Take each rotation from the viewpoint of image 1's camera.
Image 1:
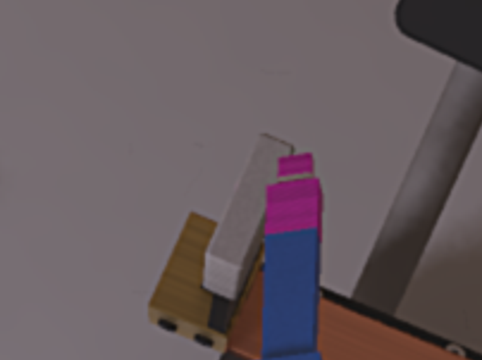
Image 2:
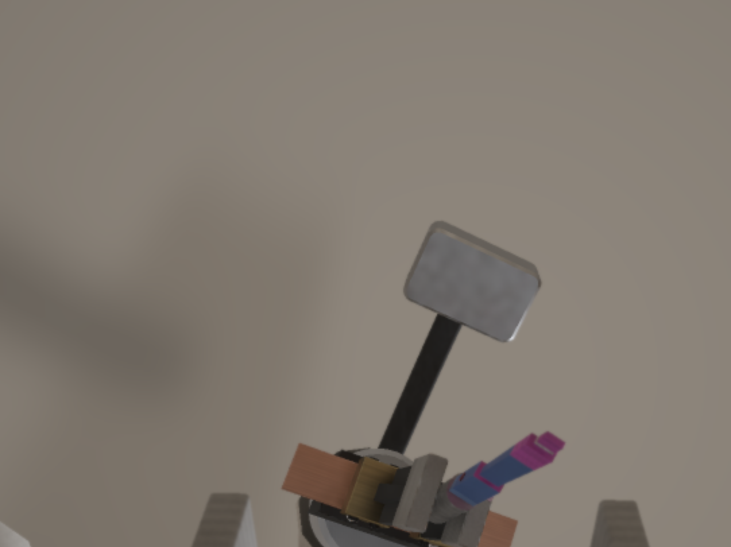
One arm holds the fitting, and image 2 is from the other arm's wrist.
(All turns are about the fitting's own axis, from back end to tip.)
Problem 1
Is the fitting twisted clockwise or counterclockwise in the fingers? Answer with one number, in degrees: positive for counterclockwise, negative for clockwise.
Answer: 13

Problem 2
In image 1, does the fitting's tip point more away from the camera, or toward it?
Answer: away

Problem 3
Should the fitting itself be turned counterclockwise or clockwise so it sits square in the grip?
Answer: clockwise
